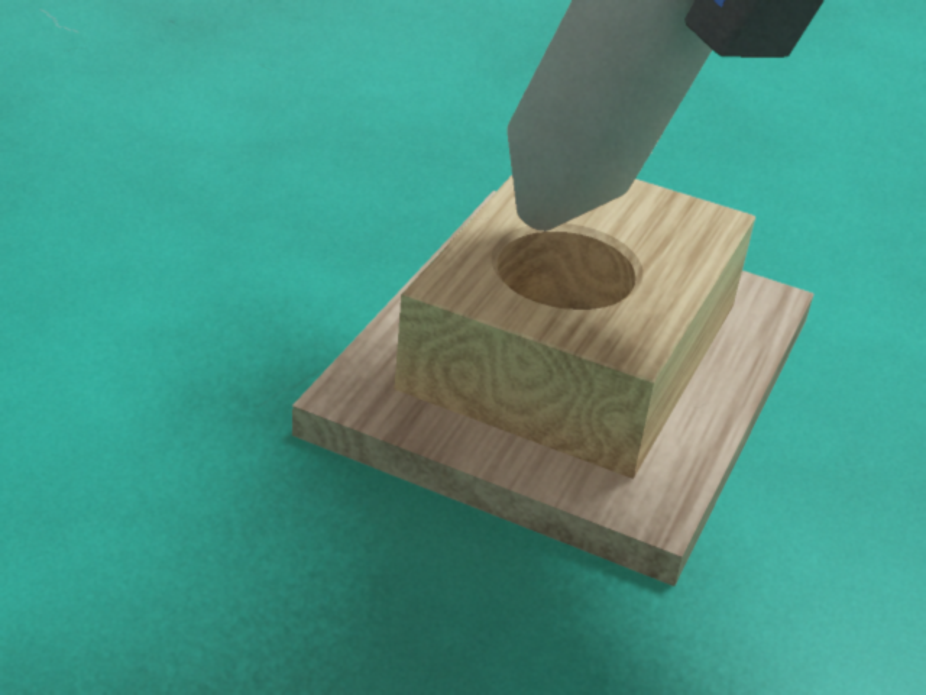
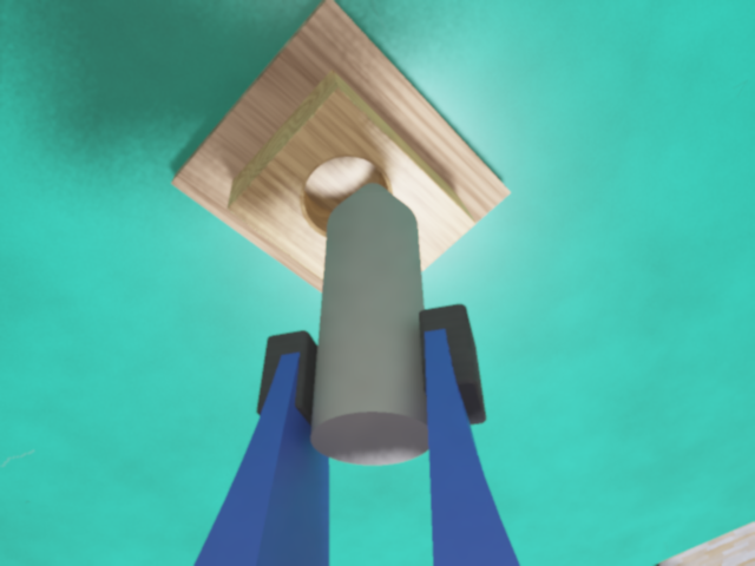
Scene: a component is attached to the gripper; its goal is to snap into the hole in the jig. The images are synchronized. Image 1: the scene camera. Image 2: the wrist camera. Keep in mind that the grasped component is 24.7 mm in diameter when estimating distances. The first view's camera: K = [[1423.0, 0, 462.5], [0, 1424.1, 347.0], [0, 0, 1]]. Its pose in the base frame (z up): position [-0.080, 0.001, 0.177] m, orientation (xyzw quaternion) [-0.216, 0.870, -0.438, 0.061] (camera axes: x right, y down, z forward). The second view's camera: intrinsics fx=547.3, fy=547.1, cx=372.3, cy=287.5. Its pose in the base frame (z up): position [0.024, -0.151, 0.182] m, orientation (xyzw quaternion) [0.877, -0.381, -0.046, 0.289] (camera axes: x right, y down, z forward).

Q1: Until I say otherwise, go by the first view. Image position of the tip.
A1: [534, 217]

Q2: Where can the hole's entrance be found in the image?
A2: [567, 264]

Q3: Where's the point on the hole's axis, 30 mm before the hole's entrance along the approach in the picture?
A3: [589, 121]

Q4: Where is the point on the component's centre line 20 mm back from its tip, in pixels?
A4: [582, 131]

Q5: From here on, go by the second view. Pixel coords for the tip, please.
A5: [372, 193]

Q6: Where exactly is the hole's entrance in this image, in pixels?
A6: [347, 200]

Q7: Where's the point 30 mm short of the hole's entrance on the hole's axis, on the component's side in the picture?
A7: [358, 247]

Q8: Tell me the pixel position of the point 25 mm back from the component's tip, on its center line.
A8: [372, 256]

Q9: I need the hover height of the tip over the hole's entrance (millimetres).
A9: 6.5

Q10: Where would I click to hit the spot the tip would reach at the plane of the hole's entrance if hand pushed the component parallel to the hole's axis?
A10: [369, 184]

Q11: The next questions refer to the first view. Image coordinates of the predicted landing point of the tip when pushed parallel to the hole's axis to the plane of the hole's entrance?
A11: [530, 247]

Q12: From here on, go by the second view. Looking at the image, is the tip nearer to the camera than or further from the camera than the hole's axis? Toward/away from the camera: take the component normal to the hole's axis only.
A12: Nearer

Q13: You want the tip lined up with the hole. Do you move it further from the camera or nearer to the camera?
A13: Further

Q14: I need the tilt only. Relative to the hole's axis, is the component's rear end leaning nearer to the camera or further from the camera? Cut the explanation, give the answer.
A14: Further

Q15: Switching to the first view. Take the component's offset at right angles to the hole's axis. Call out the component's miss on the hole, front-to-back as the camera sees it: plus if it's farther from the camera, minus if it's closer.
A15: +4.1 mm

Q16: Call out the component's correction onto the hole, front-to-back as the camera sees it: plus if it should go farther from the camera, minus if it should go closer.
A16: -4.1 mm
